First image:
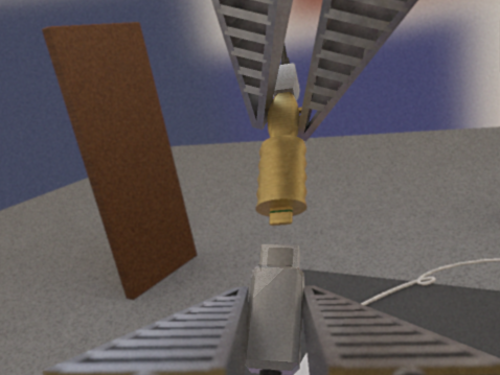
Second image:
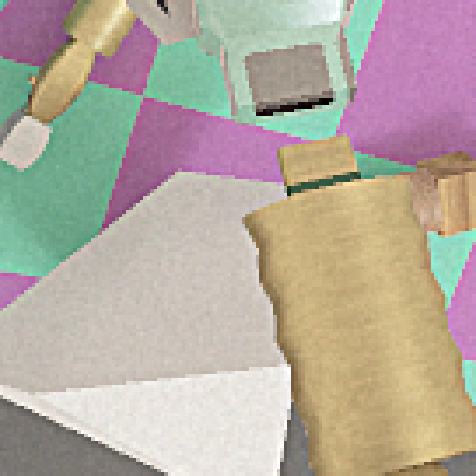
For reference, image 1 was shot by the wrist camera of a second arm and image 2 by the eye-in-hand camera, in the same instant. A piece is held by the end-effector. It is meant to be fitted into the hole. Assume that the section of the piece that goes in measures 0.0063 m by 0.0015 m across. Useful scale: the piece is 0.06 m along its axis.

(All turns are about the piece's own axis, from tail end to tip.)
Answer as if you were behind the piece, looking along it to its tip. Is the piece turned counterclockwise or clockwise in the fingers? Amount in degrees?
15° clockwise
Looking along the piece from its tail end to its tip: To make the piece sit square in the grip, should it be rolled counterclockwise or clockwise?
counterclockwise
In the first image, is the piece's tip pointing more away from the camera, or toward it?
toward
